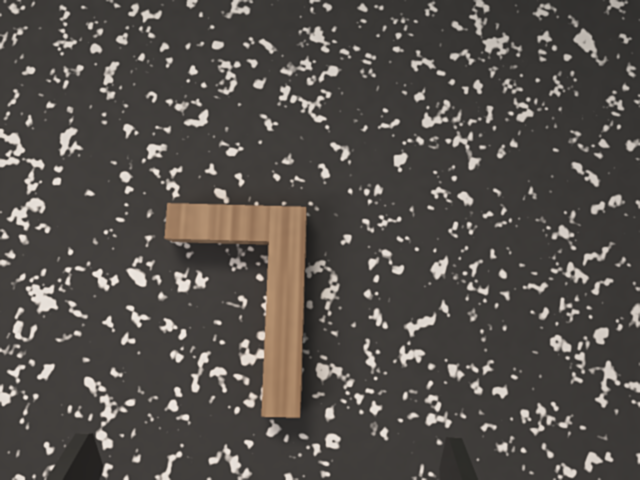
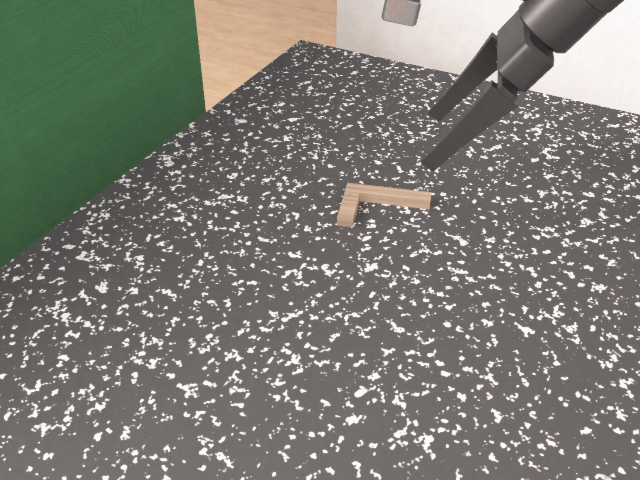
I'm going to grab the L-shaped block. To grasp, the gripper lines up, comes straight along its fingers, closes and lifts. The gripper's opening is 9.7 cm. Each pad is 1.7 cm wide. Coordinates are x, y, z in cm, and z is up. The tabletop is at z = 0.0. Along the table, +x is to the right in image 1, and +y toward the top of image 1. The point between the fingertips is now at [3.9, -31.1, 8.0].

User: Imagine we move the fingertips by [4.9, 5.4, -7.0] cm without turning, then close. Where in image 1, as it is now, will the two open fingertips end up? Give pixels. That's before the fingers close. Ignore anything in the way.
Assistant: [289, 273] and [498, 276]

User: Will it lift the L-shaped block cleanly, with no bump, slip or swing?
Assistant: No

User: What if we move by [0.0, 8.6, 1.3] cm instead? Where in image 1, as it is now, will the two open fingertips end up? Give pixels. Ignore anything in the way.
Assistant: [97, 140] and [443, 146]

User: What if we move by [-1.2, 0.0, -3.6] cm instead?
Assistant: [115, 416] and [382, 419]

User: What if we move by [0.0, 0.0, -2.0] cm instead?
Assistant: [129, 428] and [424, 431]

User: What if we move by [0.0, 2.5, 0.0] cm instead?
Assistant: [104, 357] and [438, 361]

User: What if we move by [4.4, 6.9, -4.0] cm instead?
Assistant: [272, 232] and [514, 236]

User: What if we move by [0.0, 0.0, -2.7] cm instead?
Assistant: [136, 422] and [418, 426]
